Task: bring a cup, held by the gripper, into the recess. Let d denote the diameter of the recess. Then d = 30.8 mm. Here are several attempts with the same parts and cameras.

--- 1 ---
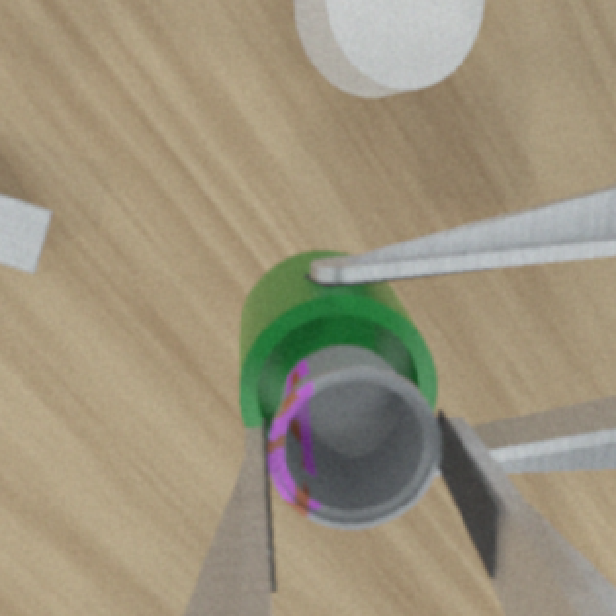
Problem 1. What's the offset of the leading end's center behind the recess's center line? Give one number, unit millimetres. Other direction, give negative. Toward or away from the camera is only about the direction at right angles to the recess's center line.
0.0

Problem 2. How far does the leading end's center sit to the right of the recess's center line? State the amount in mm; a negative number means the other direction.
0.0

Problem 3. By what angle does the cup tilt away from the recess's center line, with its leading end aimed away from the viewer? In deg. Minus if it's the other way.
0
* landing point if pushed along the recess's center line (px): (338, 394)

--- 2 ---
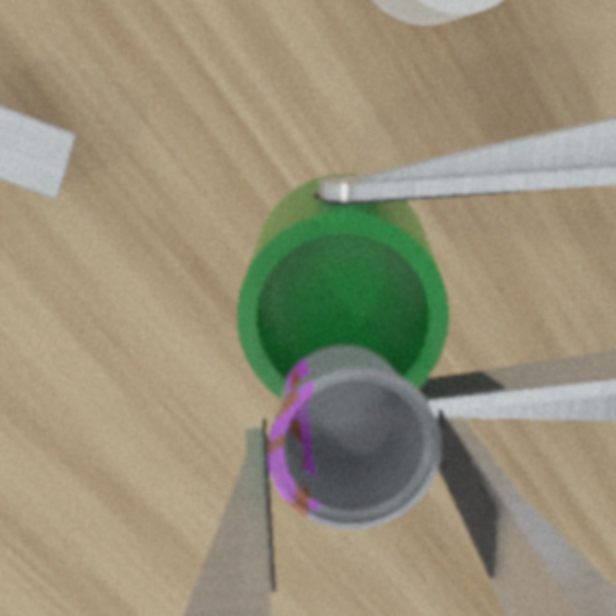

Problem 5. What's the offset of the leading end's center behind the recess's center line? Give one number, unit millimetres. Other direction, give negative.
15.3

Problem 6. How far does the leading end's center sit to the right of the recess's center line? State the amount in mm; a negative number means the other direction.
-0.1

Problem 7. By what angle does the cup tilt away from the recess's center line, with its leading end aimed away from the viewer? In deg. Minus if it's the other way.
2
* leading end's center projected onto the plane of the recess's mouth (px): (342, 401)

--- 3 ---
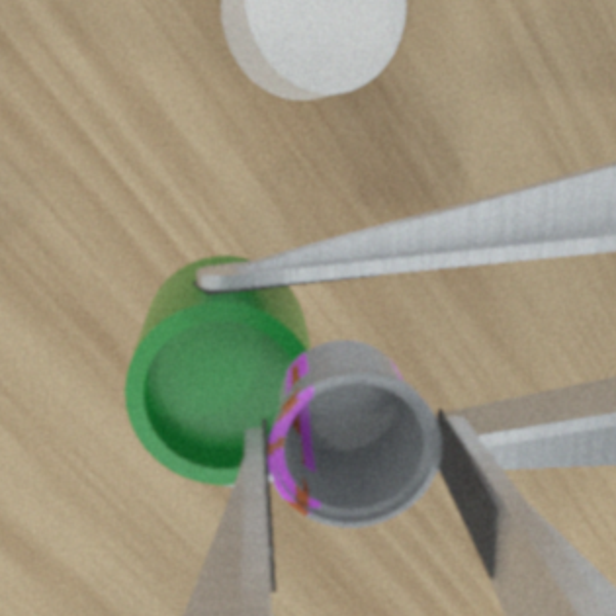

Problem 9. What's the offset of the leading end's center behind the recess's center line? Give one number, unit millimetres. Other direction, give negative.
-2.2

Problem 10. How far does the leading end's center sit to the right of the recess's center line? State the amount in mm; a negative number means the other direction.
22.2

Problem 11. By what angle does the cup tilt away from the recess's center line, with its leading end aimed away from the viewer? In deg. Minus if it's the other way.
-4
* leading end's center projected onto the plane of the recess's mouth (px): (335, 375)

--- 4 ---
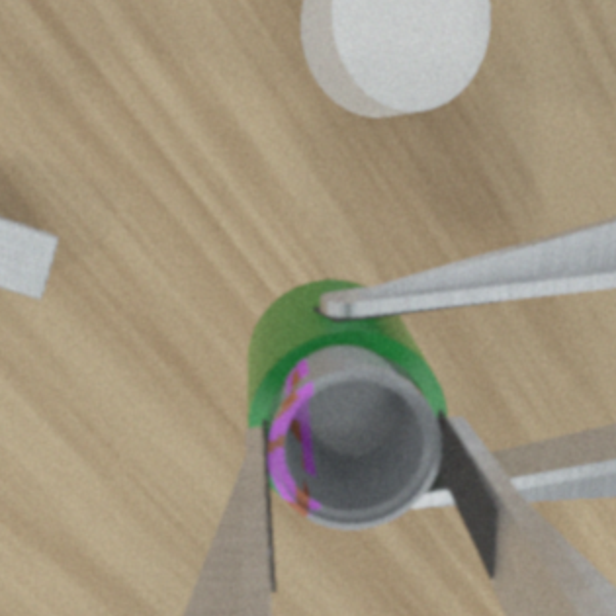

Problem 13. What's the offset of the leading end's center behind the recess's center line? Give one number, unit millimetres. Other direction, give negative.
-6.0

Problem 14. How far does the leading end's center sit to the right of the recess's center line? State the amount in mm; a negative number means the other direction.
0.0

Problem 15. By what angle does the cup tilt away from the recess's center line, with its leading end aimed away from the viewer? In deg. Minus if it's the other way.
0
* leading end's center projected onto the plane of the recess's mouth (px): (340, 400)
